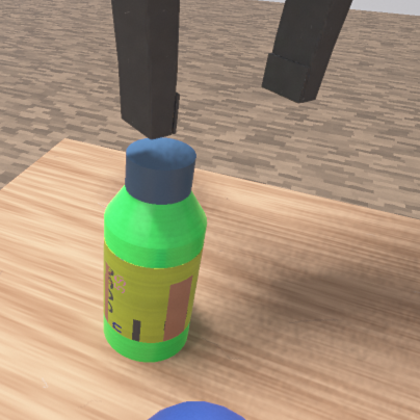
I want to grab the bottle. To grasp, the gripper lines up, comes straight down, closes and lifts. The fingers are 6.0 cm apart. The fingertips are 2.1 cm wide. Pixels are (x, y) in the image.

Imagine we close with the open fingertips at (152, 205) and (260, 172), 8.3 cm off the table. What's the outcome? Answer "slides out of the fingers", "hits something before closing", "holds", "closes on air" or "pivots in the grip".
hits something before closing
